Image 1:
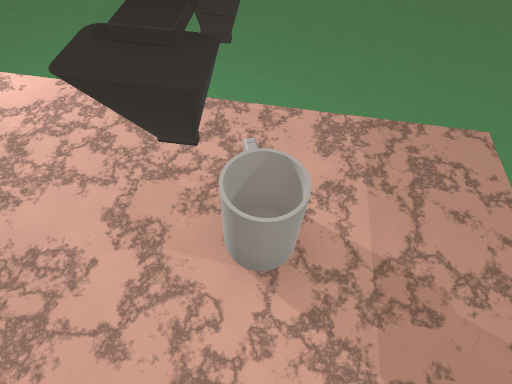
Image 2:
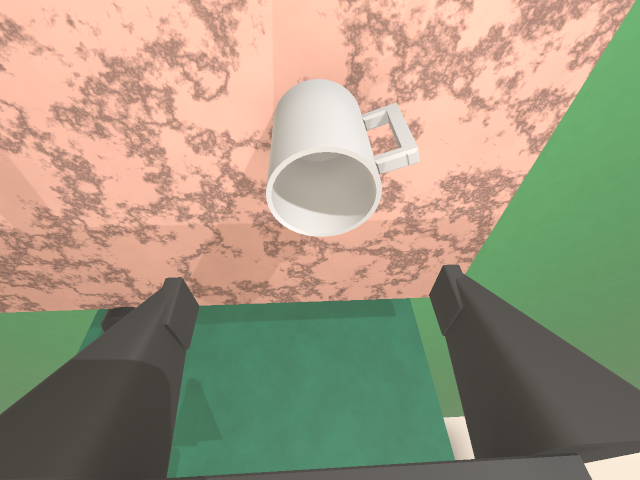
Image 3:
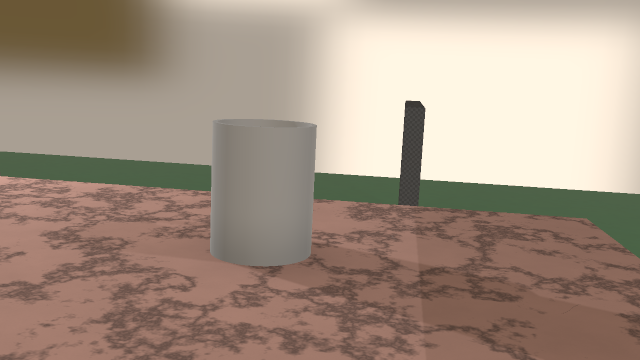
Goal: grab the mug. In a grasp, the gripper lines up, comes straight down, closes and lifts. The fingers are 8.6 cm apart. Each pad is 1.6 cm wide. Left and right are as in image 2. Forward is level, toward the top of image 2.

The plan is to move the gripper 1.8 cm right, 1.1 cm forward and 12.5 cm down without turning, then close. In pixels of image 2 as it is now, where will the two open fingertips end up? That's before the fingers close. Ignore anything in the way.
[265, 101] and [408, 97]

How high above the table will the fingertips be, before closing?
6.8 cm

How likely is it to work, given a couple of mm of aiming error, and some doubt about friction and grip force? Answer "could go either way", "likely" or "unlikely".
unlikely

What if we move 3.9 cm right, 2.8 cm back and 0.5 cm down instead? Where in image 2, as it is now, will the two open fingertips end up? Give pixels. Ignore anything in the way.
[304, 312] and [499, 303]

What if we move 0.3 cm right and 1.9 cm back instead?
[213, 317] and [428, 306]

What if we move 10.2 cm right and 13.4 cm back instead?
[402, 391] and [525, 384]

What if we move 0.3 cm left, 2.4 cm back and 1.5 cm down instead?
[210, 292] and [403, 283]

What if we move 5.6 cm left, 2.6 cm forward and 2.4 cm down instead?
[14, 196] and [273, 186]

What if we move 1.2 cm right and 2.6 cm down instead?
[236, 236] and [444, 227]

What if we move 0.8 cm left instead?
[170, 292] and [413, 281]

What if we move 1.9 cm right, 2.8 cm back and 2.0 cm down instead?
[262, 286] and [445, 277]
